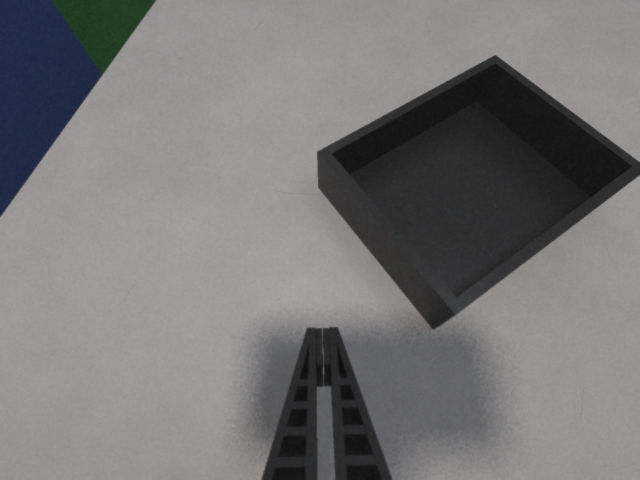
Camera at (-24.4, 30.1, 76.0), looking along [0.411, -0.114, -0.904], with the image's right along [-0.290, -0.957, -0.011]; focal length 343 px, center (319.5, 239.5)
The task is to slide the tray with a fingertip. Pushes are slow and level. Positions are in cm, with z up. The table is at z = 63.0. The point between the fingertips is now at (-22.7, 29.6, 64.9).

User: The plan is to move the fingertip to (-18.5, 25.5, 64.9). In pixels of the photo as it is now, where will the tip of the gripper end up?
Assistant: (394, 199)

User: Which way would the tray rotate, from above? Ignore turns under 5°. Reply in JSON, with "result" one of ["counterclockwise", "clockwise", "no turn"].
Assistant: {"result": "clockwise"}
